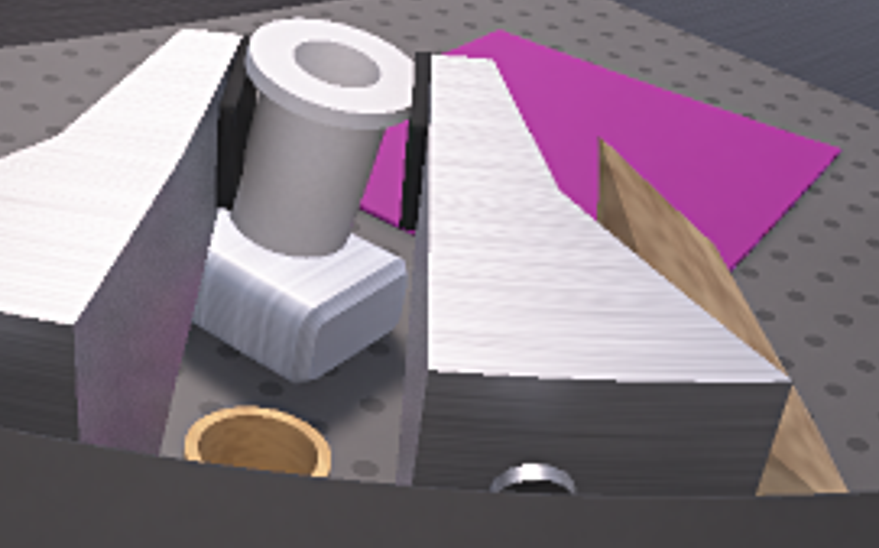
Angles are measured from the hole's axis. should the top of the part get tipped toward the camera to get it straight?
no
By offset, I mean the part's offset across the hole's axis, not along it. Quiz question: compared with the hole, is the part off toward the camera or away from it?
Toward it
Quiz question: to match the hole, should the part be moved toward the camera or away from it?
Away from it
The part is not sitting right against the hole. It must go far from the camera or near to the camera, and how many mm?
Far from the camera, by 1.1 mm.
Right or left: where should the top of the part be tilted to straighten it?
left
